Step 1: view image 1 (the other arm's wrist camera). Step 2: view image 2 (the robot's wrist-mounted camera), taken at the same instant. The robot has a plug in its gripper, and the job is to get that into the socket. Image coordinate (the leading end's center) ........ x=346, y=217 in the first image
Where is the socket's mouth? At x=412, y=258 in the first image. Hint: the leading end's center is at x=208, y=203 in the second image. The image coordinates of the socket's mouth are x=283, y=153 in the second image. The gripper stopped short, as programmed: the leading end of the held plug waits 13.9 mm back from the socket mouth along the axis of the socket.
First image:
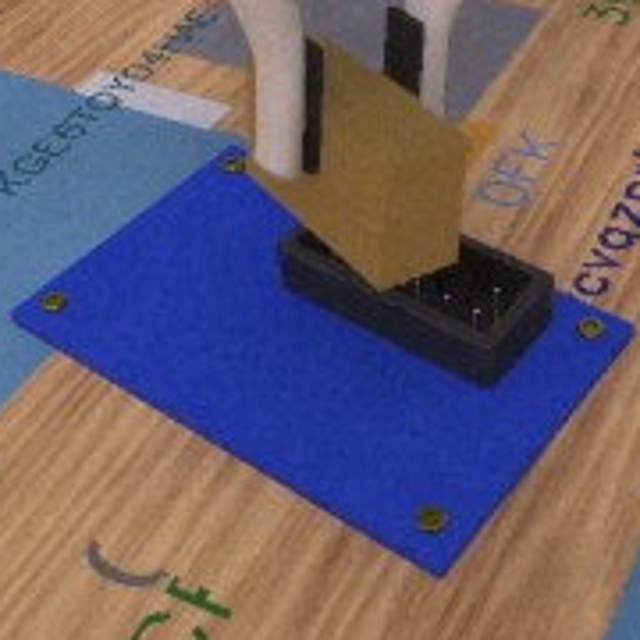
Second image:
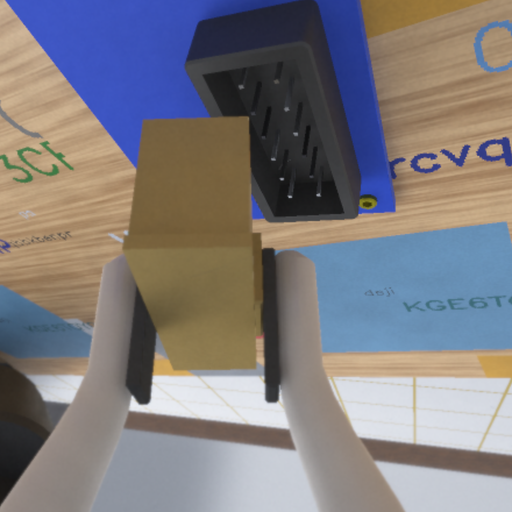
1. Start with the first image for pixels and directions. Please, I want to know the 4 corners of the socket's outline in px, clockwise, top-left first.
x=294, y=241, x=349, y=193, x=536, y=277, x=485, y=333
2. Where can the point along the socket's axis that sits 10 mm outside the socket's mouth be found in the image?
x=409, y=213
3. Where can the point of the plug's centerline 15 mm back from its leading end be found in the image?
x=350, y=135
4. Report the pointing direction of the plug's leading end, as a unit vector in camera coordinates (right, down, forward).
[-0.08, 0.89, 0.44]
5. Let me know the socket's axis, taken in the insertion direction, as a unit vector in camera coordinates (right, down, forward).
[0.03, 0.82, 0.57]
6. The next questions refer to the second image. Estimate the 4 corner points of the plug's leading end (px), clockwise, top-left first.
x=143, y=117, x=248, y=114, x=253, y=262, x=181, y=264
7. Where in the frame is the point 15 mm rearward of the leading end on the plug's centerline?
x=205, y=281
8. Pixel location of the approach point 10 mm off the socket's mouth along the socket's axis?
x=275, y=198
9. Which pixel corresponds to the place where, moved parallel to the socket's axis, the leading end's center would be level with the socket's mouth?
x=223, y=139
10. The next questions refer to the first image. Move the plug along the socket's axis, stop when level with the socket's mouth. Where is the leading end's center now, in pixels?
x=353, y=280
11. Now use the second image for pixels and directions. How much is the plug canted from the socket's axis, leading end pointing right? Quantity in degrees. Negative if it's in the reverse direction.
-9
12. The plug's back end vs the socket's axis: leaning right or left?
right
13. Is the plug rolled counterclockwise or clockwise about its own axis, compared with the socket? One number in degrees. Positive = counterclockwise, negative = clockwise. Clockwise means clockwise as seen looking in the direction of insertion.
-17
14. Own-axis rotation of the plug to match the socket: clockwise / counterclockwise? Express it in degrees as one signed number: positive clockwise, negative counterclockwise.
-17
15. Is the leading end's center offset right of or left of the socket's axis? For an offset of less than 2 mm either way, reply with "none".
left
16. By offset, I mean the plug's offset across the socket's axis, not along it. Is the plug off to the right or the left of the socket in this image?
The left
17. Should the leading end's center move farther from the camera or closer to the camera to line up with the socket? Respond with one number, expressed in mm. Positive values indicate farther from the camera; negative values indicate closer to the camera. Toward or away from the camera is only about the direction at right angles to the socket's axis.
0.2
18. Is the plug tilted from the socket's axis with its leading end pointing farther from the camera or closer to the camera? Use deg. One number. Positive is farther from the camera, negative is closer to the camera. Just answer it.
4
